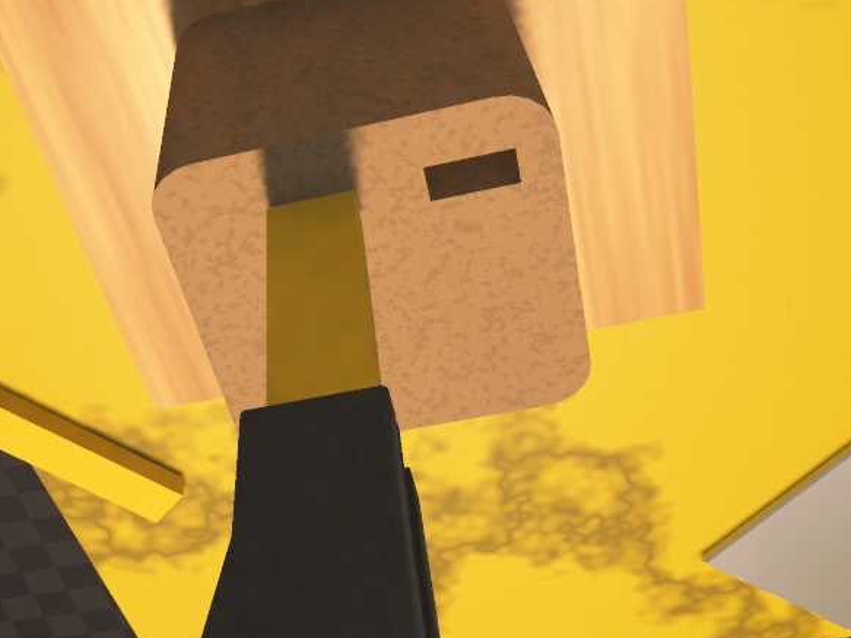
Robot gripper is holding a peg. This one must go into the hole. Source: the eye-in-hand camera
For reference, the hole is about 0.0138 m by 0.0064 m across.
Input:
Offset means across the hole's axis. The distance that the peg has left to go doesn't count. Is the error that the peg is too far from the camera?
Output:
Yes

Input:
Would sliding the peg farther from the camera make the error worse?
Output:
Yes

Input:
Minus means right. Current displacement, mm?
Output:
24.4 mm

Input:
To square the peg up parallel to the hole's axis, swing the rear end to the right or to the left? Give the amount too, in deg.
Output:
0°

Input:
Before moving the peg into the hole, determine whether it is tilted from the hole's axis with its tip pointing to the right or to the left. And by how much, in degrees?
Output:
0°

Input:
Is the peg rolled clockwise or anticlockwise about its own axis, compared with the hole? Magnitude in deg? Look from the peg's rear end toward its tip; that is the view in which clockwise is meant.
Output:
0°

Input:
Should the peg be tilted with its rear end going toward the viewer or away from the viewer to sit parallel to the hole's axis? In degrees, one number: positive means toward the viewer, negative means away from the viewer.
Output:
0

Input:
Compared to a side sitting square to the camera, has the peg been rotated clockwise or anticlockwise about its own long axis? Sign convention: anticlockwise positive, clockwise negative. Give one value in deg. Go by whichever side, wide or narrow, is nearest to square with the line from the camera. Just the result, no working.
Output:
11
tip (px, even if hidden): (314, 212)
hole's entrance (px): (472, 175)
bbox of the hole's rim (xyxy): [423, 147, 521, 201]
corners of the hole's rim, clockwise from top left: (423, 167), (515, 147), (521, 182), (430, 201)
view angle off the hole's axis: 35°
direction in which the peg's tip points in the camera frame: [0.02, -0.55, 0.83]
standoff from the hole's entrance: 1.1 mm
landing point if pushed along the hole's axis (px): (314, 208)
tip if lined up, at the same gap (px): (473, 179)
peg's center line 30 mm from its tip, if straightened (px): (321, 346)
